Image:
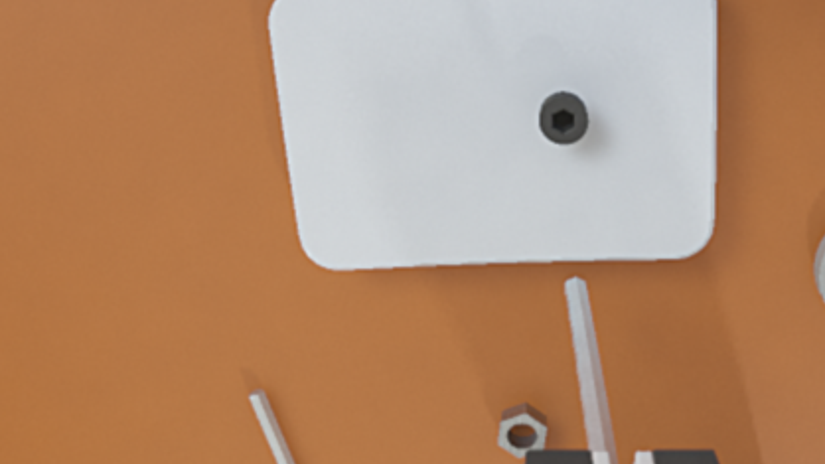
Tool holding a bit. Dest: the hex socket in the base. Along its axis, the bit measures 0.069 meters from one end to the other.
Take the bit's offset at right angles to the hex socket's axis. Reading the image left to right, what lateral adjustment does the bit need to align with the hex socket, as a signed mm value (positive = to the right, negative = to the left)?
-1 mm

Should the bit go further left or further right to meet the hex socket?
left

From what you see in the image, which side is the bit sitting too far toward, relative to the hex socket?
The right

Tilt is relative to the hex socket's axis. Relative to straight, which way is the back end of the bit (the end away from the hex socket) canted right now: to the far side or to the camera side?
Far side

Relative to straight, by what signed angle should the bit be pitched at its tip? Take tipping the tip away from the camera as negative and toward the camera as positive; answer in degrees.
-8.7°

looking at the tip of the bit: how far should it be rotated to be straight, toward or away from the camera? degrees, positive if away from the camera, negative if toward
+8.7°

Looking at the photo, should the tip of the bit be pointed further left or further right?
It should be pointed further right.

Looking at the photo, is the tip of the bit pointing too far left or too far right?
It's pointing too far left.

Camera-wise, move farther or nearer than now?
Nearer

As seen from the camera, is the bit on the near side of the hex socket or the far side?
far

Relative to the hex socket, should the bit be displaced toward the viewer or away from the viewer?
Toward the viewer
